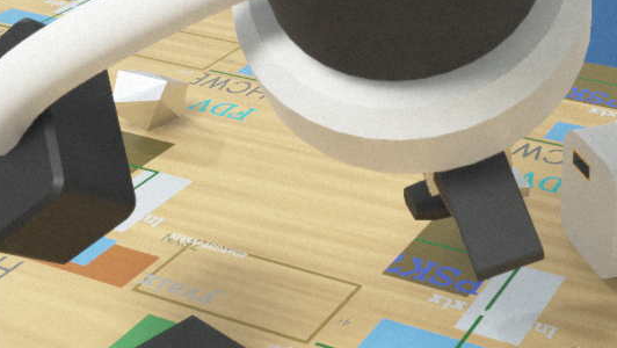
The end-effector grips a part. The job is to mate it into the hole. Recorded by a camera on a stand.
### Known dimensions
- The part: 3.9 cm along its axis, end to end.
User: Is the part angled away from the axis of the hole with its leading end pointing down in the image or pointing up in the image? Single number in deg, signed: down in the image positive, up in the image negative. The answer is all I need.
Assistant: -0.6

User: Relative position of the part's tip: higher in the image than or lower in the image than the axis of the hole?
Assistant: lower

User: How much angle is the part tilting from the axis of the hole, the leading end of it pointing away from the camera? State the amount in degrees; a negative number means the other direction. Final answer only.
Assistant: 1.0

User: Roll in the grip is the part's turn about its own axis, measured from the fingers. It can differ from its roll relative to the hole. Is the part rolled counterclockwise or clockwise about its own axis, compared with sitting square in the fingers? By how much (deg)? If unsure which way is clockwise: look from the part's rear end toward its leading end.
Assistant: counterclockwise, 25.4°
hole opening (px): (581, 164)
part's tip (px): (522, 181)
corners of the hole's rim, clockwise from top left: (573, 149), (589, 166), (588, 180), (572, 162)
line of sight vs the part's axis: 68.8°
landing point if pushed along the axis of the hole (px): (577, 171)
